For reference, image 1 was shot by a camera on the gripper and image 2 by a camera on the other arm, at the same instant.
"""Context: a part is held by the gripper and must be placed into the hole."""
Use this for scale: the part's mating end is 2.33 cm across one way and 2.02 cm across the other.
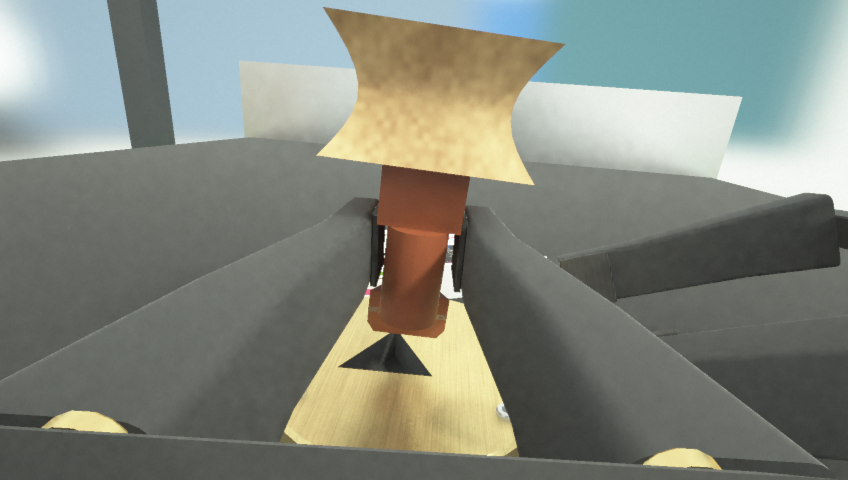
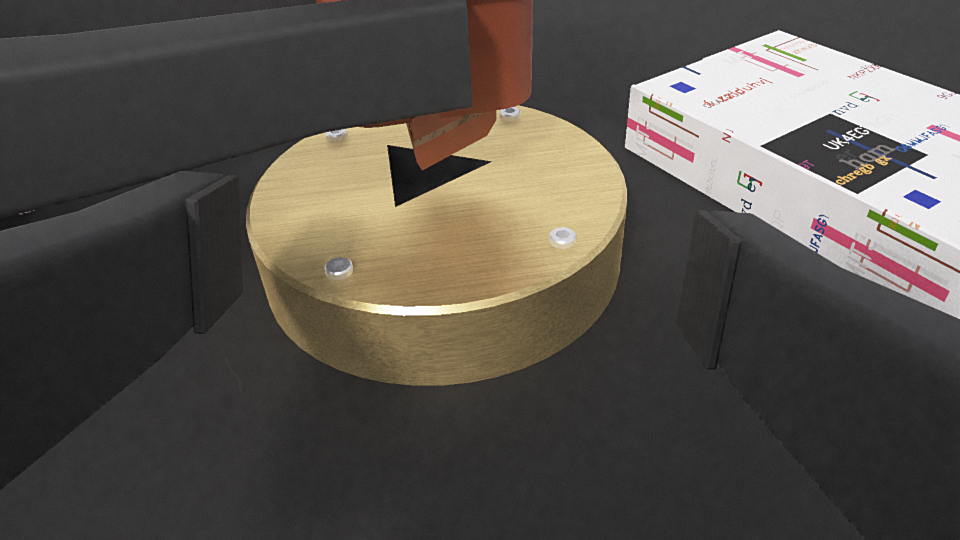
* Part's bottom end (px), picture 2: (439, 142)
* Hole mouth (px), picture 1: (389, 355)
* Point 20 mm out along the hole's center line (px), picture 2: (416, 92)
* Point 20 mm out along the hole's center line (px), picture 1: (391, 299)
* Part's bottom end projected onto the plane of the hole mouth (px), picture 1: (404, 350)
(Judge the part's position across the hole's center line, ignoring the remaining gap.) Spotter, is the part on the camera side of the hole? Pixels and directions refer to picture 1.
No
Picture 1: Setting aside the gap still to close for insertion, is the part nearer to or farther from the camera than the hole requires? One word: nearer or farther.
farther
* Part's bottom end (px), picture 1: (405, 325)
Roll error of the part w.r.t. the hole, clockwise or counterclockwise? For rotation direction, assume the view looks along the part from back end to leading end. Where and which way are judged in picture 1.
Counterclockwise
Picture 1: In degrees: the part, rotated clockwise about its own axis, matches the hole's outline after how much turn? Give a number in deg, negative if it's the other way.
3
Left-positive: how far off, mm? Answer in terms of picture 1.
-4.8 mm
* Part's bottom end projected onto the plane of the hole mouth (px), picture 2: (442, 177)
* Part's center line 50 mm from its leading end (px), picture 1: (426, 168)
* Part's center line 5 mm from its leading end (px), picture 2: (437, 123)
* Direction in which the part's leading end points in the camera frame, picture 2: [0.03, 0.73, 0.69]
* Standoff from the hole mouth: 9.3 mm
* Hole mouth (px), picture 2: (425, 169)
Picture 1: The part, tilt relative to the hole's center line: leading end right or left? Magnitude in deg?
Left, 3 degrees
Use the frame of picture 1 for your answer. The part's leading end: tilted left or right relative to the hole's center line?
Left
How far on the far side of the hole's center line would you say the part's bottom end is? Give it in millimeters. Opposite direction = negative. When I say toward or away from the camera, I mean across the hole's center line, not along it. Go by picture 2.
-4.2
